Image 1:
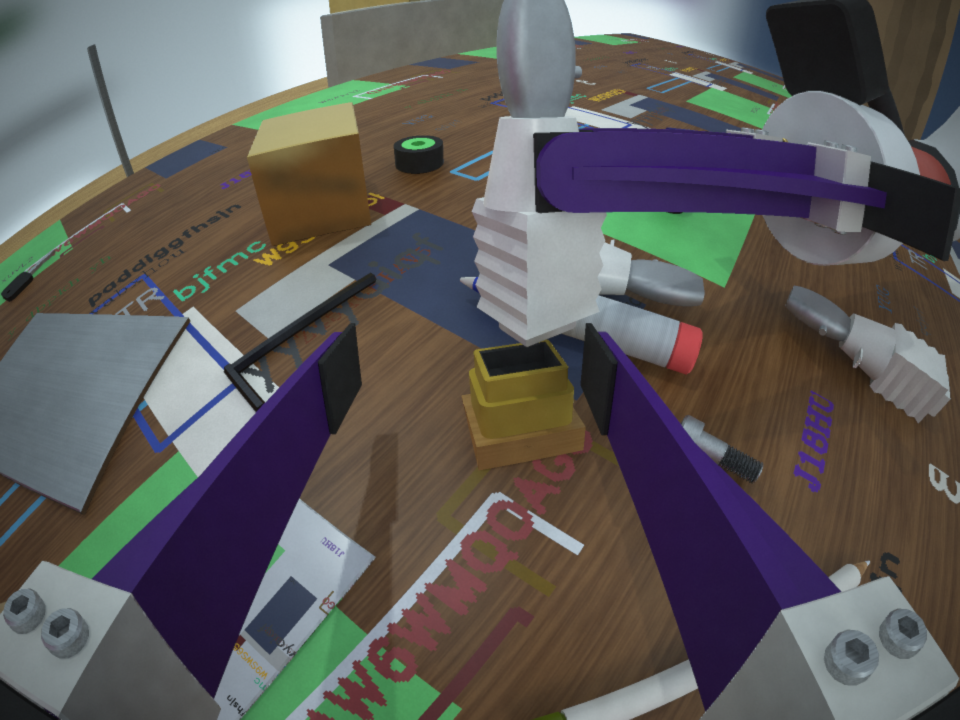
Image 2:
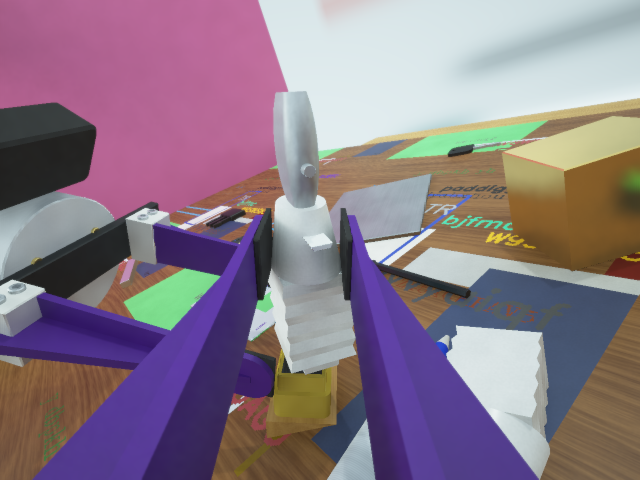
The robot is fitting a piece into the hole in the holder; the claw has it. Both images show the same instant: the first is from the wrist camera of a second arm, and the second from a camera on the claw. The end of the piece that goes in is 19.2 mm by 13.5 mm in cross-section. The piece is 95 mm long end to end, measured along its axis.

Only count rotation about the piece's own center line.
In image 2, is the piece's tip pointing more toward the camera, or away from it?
Away
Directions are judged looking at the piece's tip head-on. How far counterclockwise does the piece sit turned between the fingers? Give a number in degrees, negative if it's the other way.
-19
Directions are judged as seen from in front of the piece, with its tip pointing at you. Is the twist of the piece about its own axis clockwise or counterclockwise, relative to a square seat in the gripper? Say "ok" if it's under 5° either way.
Clockwise
